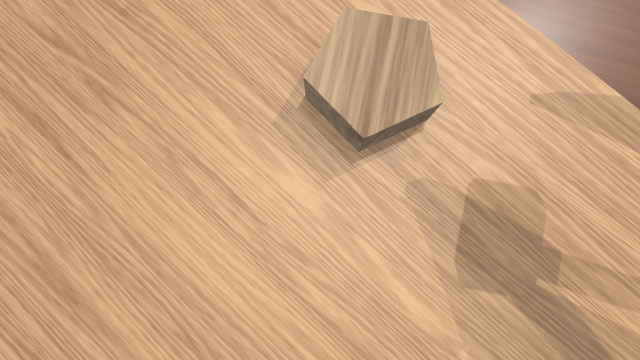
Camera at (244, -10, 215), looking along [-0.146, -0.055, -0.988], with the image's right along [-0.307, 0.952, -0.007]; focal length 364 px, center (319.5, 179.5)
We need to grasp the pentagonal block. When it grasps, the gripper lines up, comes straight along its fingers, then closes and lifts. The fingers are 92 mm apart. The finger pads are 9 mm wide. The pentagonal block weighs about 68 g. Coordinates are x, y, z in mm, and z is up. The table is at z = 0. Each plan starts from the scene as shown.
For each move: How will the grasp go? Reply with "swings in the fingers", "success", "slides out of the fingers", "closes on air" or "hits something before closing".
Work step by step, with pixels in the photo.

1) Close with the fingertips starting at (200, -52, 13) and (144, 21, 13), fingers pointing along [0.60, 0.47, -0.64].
Open fingertips: (277, 141) and (426, 88)
Their height above the table: 13 mm
Way in: a finger hits the pentagonal block at (418, 35).
Answer: hits something before closing

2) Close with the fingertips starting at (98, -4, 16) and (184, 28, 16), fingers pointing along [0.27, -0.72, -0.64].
Open fingertips: (407, 5) and (421, 156)
Their height above the table: 16 mm
Way in: clear.
The fingers overlap it by 16 mm from their tips.
Width at the pads: 52 mm
Once gripped, the pads press on it about 20° from head-on.
Weight: about 68 g
Center of mass: (372, 80)
The pads can hold that.
Answer: success

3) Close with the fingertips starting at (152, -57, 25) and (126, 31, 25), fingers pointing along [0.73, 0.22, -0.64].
Open fingertips: (293, 52) and (458, 55)
Their height above the table: 25 mm
Way in: clear.
The fingers overlap it by 14 mm from their tips.
Width at the pads: 62 mm
Once gripped, the pads press on it about 20° from head-on.
Weight: about 68 g
Center of mass: (372, 80)
The pads can hold that.
Answer: success
